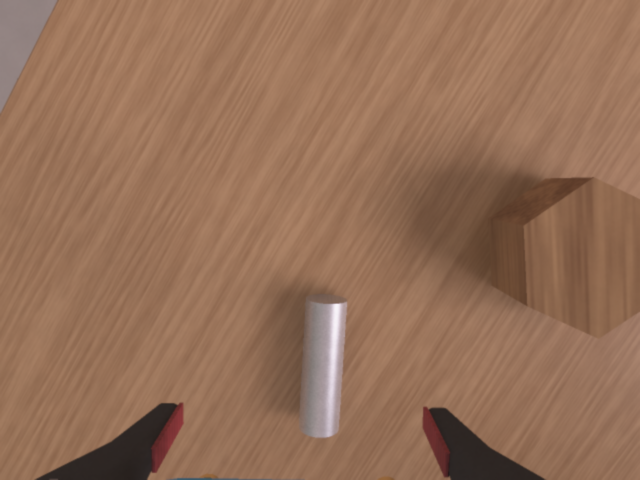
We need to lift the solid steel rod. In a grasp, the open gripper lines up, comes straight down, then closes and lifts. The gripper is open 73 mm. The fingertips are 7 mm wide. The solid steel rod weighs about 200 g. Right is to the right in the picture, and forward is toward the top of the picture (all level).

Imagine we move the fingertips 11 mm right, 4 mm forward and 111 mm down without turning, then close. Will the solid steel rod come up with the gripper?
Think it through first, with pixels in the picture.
Open fingertips: [261, 307] and [398, 310]
Their height above the table: 4 mm
Way in: clear.
The fingers overlap it by 17 mm from their tips.
Width at the pads: 21 mm
Once gripped, the pads press on it head-on.
Weight: about 200 g
Center of mass: [322, 364], 28 mm horizontally from the middle of where it's gripped
The pads can hold that.
Answer: Yes

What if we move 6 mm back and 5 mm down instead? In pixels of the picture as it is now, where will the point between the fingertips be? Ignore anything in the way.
[303, 425]

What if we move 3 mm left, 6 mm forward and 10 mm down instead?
[296, 383]

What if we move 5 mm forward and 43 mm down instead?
[306, 351]

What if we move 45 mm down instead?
[306, 361]
